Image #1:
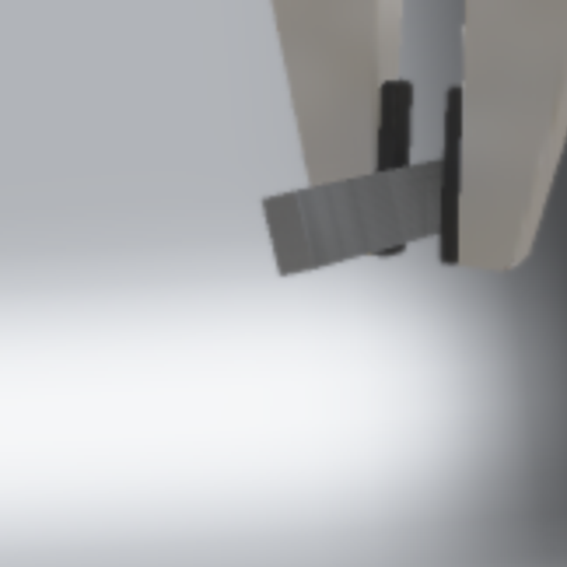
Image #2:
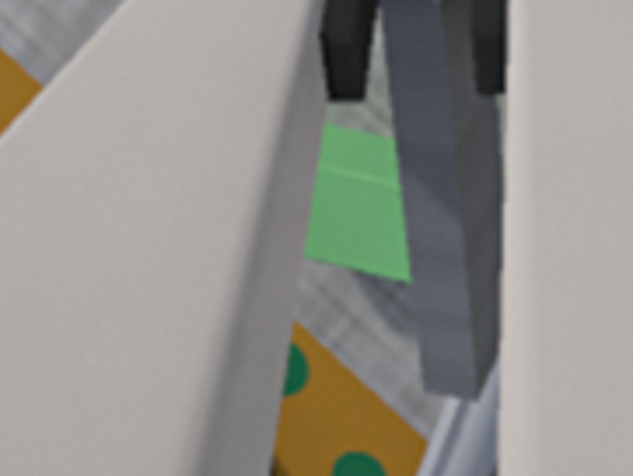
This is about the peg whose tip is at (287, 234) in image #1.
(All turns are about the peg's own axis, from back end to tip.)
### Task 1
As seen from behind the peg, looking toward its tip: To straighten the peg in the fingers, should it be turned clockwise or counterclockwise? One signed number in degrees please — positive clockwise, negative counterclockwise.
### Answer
-18
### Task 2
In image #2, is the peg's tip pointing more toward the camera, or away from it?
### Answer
away
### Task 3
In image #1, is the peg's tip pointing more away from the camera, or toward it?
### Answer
toward
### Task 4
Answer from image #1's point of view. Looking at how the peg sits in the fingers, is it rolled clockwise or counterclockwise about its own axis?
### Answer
counterclockwise
